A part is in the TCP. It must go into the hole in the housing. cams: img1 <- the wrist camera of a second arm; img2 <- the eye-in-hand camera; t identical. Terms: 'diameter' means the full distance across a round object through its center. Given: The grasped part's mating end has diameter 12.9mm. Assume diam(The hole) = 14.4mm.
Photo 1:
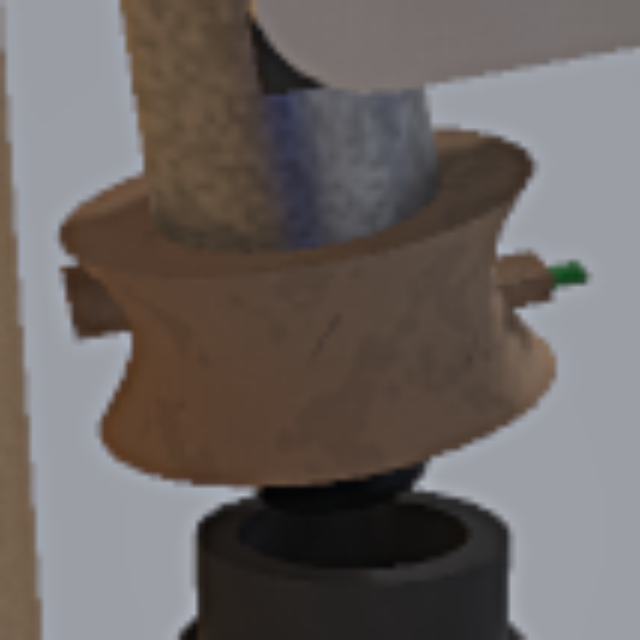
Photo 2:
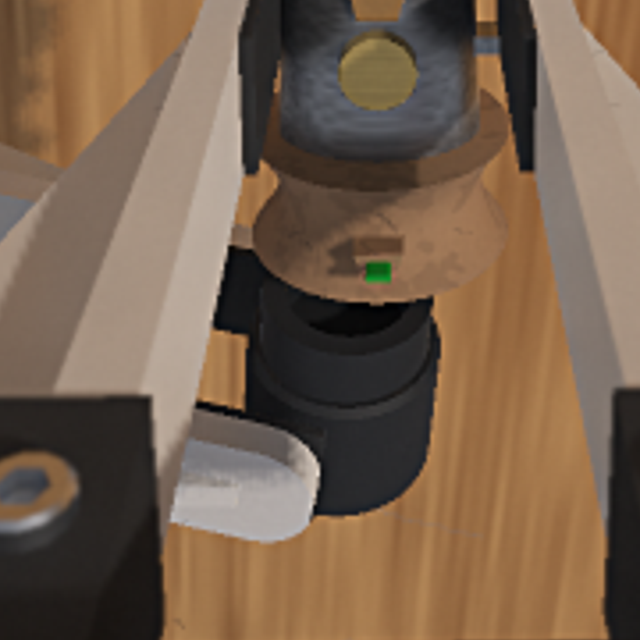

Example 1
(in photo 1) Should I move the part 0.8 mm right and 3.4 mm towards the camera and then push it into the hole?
No. Swing the part's rear end 9° right and 6° away from the camera, pivoting on its tip. Then make that move, and slide it straight in.
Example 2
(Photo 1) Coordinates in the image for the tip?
(341, 478)
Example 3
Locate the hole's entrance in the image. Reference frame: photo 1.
(353, 531)
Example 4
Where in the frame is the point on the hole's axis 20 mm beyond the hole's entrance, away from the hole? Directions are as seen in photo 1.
(356, 214)
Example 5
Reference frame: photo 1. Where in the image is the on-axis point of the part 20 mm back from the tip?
(292, 175)
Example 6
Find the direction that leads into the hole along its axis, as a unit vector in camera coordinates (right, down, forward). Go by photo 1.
[-0.01, 0.95, 0.32]
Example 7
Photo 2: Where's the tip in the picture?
(380, 272)
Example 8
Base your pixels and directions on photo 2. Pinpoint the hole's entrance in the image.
(348, 288)
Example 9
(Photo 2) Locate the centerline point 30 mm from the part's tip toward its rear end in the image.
(378, 28)
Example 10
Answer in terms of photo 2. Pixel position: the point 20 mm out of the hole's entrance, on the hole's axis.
(360, 147)
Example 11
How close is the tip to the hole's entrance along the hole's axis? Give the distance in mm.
2.4 mm
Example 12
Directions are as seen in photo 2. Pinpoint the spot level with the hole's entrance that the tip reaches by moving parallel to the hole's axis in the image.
(379, 288)
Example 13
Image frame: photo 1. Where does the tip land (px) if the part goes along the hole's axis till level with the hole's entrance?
(341, 513)
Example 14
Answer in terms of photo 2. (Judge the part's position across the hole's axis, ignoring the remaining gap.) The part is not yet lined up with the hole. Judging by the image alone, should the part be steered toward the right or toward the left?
Toward the left
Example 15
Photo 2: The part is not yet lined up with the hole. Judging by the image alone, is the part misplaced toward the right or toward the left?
Toward the right
